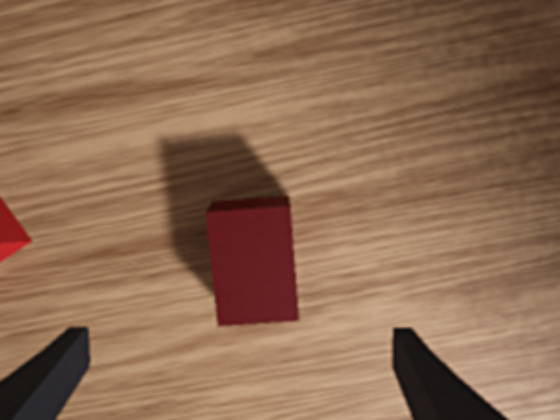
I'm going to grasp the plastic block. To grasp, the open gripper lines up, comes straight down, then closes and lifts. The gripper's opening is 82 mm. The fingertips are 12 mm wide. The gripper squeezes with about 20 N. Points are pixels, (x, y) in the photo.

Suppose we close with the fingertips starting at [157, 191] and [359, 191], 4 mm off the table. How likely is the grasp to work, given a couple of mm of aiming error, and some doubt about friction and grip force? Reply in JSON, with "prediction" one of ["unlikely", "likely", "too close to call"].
{"prediction": "too close to call"}
